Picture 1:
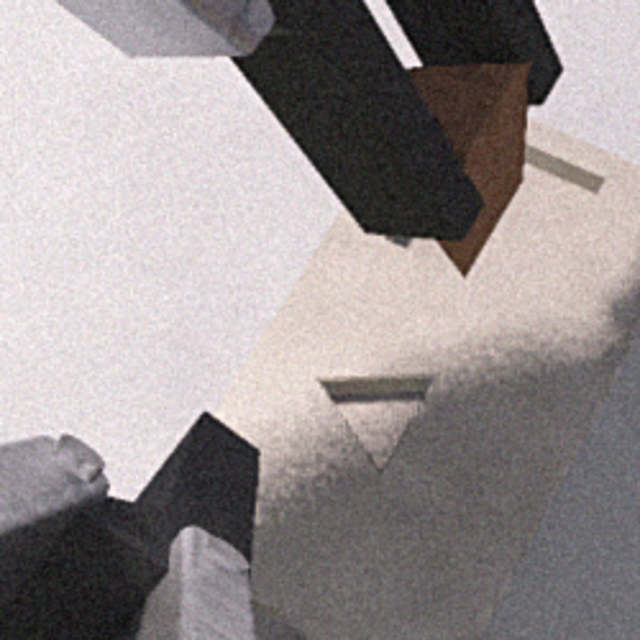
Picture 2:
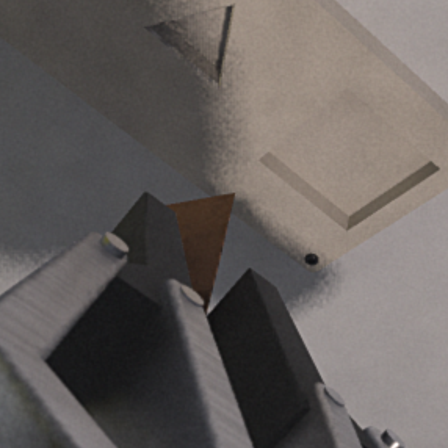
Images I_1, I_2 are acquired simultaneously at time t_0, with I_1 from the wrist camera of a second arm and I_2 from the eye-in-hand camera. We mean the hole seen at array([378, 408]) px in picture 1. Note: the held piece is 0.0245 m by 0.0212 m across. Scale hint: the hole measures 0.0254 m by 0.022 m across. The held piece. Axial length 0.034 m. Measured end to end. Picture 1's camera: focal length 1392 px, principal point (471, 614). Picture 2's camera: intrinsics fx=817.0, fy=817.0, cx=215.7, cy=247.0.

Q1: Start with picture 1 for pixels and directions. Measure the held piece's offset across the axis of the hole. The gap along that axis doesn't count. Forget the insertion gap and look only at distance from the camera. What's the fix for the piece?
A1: Move it toward the camera.

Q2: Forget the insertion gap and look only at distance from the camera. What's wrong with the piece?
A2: Too far from the camera.

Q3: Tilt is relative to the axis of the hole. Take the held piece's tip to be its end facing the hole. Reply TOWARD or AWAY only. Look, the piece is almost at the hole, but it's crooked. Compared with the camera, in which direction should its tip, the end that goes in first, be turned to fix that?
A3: AWAY

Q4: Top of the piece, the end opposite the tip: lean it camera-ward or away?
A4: Camera-ward

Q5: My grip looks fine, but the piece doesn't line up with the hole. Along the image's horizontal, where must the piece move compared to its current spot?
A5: To the left of it.
